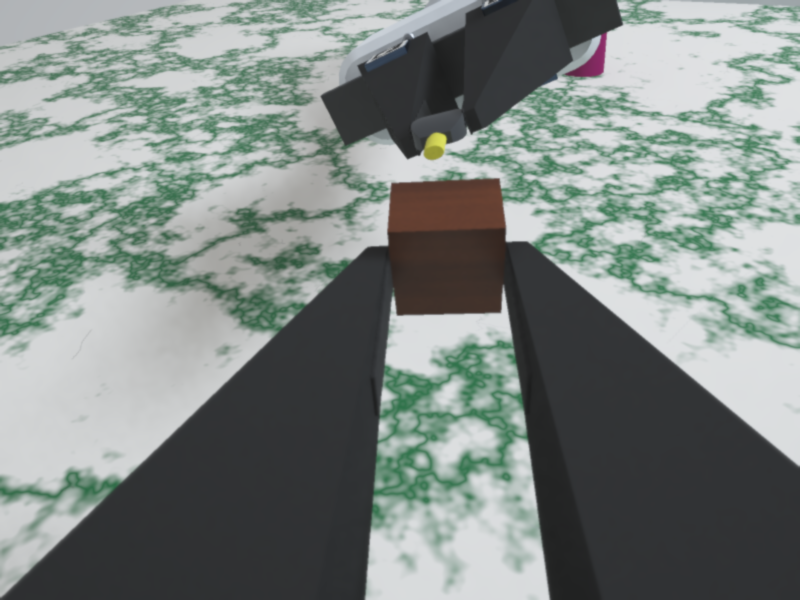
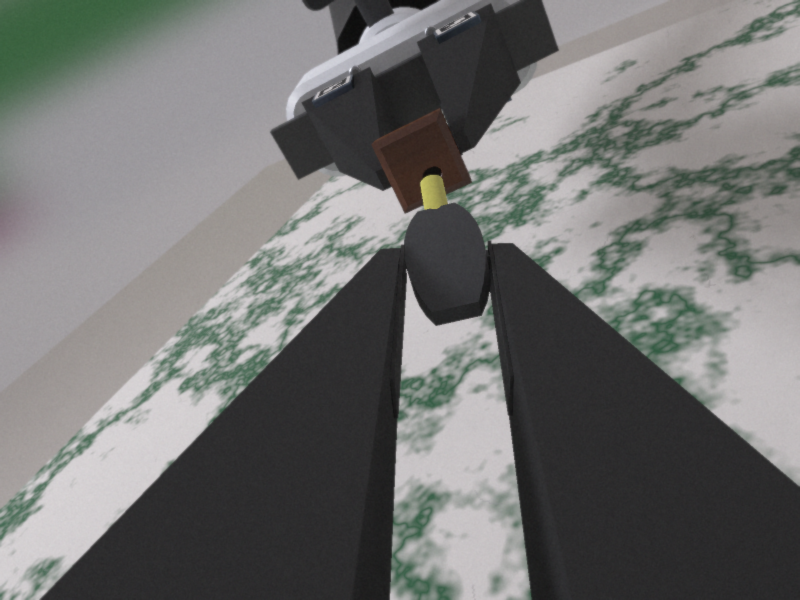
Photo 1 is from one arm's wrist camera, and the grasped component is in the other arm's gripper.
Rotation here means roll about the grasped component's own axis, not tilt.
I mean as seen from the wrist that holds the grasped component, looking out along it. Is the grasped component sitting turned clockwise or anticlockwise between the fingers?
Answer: anticlockwise

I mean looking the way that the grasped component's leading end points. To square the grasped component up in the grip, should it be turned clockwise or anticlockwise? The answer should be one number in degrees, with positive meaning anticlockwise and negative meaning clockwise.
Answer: -10

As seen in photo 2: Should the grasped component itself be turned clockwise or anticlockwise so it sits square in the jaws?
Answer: clockwise

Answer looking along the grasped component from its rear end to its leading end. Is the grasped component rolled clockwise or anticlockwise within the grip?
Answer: anticlockwise
